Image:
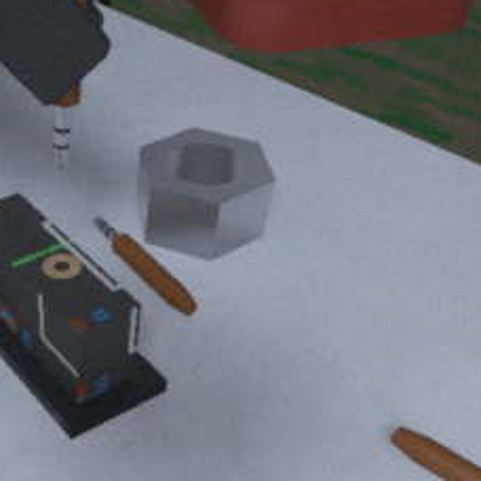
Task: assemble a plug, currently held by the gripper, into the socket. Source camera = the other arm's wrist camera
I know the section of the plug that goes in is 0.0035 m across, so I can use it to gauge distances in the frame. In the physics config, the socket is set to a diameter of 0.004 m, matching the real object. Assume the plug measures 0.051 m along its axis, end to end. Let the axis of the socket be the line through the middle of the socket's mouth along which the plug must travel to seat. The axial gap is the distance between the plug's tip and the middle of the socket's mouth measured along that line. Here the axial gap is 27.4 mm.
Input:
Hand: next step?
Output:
Tilt the plug's back end 3° to the left and 4° nearer to the camera, pivoting on its tip. Then slide it straight in.
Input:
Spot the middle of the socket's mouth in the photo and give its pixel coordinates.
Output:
(62, 266)
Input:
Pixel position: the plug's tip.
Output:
(60, 165)
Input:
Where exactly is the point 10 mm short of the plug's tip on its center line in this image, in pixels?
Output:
(62, 119)
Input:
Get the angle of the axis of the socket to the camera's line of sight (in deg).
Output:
52°
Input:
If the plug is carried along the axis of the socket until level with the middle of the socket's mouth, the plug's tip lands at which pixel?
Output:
(62, 266)
